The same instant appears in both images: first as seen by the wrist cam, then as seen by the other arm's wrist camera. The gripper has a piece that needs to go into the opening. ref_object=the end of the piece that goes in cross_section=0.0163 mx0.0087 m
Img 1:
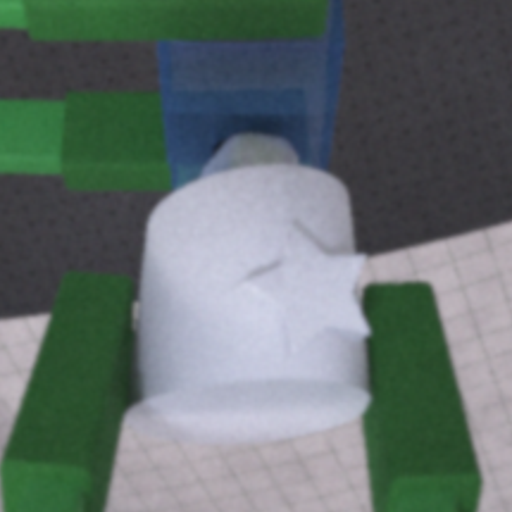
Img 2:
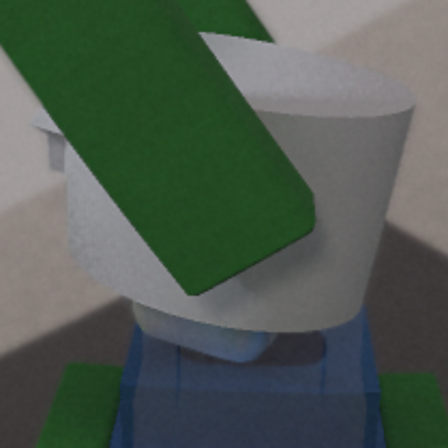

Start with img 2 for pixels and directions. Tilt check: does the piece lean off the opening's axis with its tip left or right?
Left
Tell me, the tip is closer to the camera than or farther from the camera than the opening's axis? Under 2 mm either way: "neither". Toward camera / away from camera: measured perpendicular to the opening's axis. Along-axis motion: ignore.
neither
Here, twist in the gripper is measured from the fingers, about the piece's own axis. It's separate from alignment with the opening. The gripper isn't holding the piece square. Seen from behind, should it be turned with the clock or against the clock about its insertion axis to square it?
It should be turned against the clock.
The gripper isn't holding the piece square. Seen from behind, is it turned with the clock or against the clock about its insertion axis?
It's turned with the clock.
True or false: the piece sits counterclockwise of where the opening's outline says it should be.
False.
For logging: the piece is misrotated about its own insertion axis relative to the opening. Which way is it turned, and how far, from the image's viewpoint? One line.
clockwise 20 degrees
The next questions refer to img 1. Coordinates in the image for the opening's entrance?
(249, 170)
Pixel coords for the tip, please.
(245, 159)
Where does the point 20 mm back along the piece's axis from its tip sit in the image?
(244, 316)
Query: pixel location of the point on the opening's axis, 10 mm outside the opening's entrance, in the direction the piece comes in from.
(248, 241)
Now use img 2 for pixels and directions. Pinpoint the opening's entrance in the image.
(251, 344)
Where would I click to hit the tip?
(203, 333)
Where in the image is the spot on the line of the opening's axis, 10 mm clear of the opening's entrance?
(254, 268)
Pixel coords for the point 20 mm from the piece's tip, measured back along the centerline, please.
(222, 173)
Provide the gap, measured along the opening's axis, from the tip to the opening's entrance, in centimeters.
0.15
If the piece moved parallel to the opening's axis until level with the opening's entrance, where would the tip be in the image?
(203, 344)
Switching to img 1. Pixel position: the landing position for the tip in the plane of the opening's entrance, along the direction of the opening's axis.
(245, 149)
